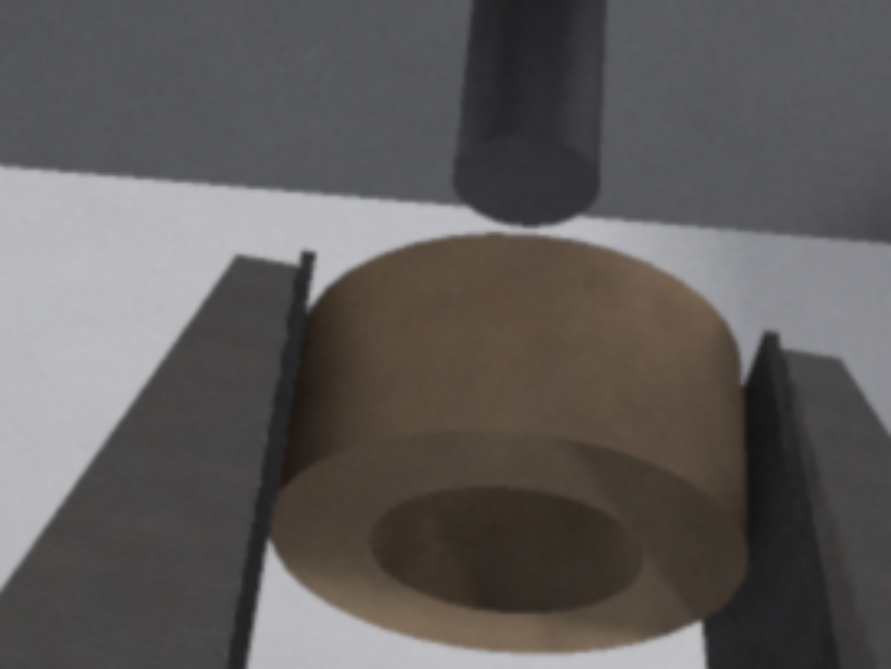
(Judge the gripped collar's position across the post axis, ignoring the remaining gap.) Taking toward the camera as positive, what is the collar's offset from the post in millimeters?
1 mm
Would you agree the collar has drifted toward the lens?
Yes
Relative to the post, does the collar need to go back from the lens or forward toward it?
Back from the lens, 1 mm.
